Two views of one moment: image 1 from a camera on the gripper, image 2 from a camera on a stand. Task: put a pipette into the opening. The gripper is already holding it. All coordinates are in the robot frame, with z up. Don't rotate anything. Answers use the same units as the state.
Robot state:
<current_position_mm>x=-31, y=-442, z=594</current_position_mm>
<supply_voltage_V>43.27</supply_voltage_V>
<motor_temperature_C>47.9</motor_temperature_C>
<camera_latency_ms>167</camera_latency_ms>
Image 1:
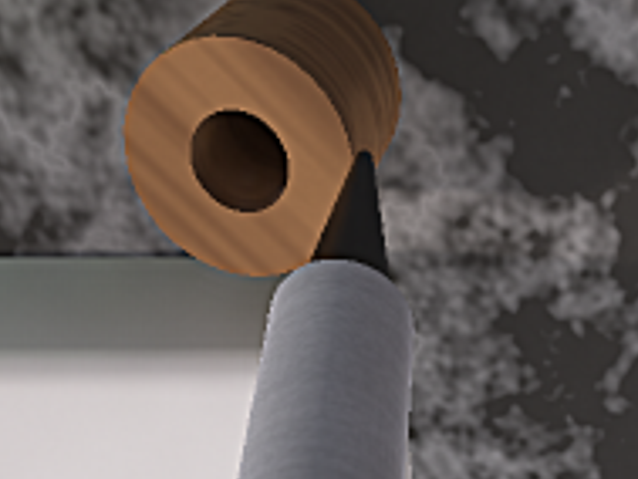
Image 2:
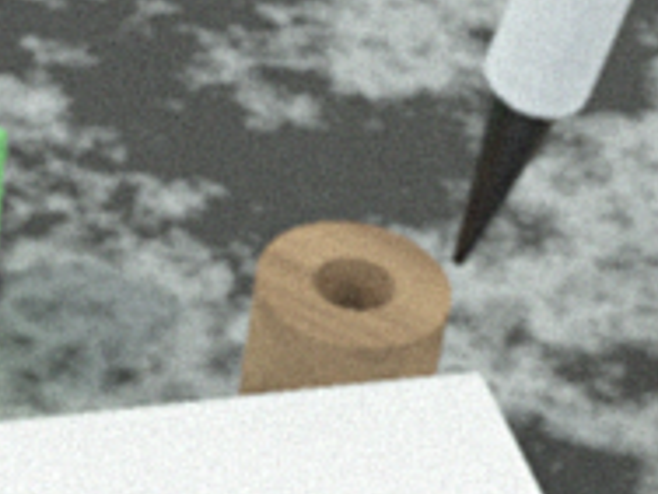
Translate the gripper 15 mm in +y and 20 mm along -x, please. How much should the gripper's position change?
x=-20, y=15, z=0
